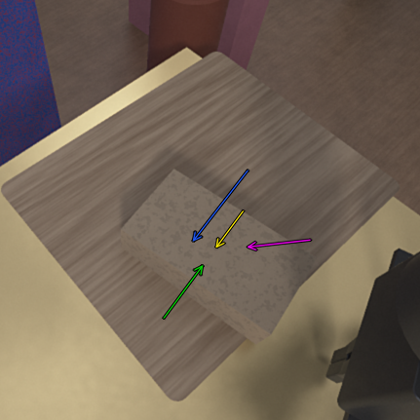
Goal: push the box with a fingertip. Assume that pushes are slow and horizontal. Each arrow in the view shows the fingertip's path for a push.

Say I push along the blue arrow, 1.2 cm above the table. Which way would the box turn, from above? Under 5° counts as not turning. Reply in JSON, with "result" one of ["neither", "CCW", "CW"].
{"result": "CCW"}

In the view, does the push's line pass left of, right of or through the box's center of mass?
Left of it

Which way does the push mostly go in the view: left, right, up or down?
down

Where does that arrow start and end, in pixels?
From (247, 170) to (193, 240)
